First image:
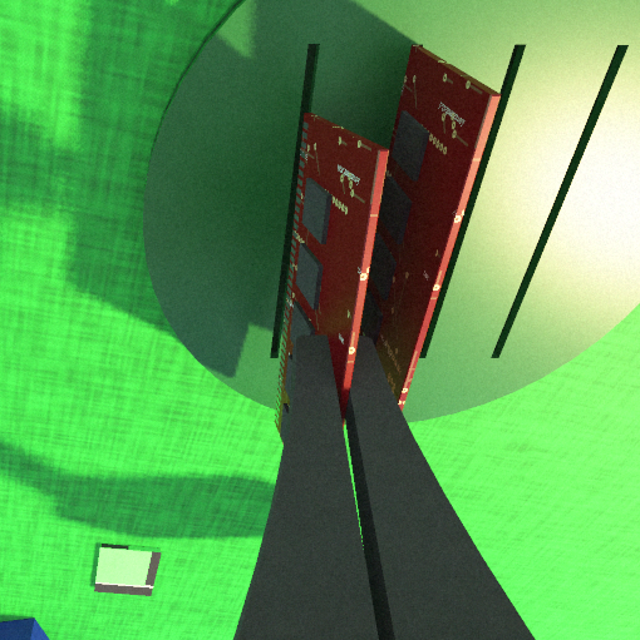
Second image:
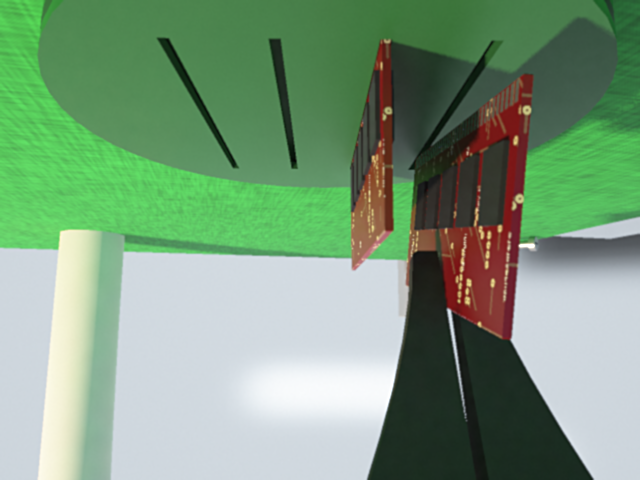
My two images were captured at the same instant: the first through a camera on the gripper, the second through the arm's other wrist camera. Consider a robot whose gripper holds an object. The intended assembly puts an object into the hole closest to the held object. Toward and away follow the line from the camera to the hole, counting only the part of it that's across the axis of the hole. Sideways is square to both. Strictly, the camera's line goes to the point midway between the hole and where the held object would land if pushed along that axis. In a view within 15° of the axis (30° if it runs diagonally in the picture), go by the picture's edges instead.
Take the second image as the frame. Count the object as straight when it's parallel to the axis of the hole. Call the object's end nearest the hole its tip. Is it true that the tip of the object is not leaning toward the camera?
No

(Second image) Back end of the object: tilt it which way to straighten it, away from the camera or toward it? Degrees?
Toward the camera, 7°

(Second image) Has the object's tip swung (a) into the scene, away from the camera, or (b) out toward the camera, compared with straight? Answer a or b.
b

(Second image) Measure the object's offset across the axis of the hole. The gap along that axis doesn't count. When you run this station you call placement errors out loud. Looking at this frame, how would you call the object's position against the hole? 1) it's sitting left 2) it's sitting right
2

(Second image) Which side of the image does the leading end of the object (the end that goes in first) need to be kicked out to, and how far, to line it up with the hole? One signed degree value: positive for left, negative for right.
7°

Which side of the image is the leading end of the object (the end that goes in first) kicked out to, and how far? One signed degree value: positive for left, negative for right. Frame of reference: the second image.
-7°

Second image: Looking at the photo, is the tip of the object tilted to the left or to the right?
To the right.

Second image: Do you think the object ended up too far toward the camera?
Yes
